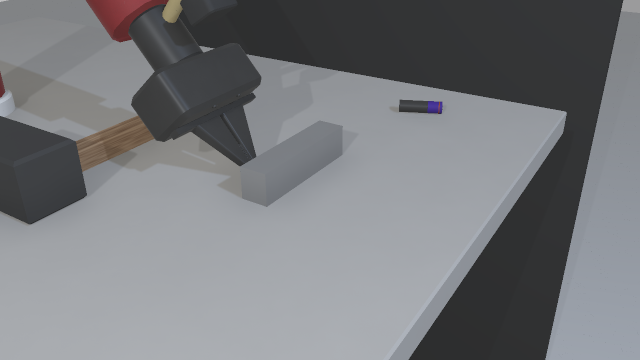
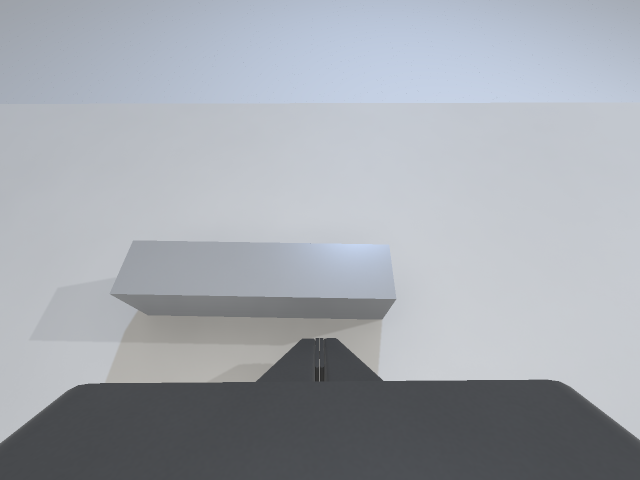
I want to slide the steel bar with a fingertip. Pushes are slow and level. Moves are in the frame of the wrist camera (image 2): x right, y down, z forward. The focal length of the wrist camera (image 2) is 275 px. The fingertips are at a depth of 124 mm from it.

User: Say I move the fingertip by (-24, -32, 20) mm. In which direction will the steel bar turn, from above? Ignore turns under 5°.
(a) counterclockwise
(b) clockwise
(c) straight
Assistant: a

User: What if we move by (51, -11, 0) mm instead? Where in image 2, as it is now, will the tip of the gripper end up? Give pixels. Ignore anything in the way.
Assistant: (433, 320)
